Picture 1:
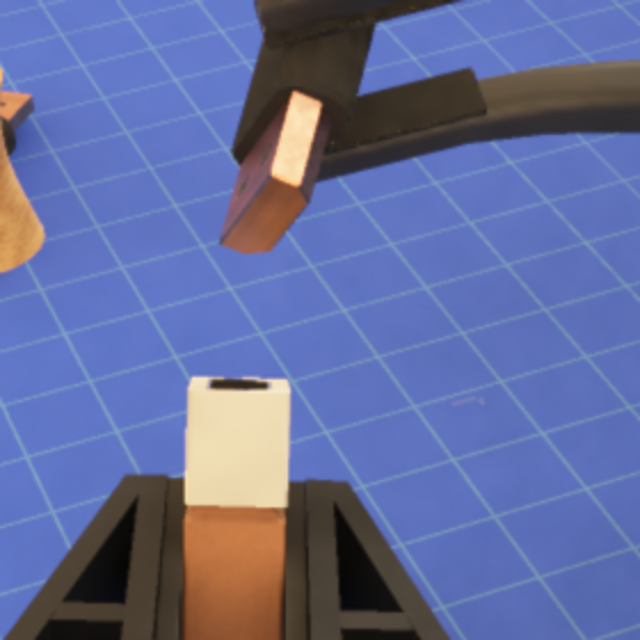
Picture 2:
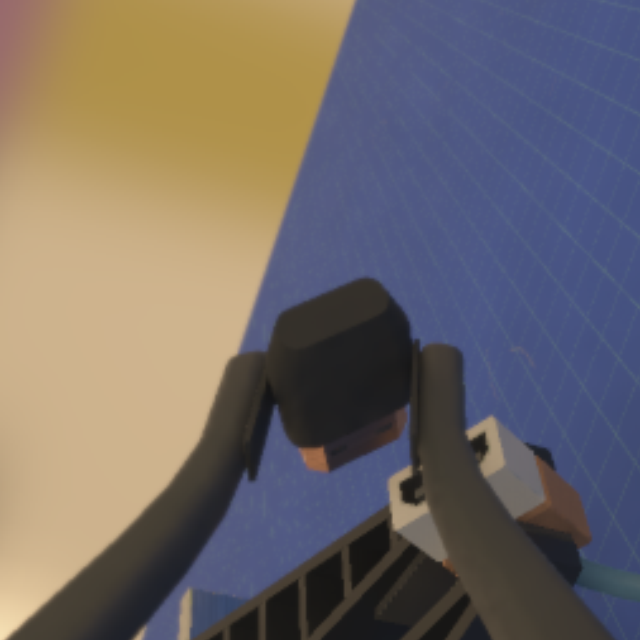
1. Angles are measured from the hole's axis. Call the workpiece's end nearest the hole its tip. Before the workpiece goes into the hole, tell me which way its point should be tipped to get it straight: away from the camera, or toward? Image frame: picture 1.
Away
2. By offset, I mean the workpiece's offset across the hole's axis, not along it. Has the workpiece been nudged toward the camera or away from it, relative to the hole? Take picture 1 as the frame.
Toward it
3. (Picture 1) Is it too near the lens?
Yes
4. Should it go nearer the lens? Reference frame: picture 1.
No
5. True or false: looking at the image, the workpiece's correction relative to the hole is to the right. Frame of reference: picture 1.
False
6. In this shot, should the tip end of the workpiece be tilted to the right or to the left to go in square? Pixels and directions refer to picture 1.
It should be tilted to the right.
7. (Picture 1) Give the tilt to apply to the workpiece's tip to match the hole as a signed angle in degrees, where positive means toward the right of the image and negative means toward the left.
+12°
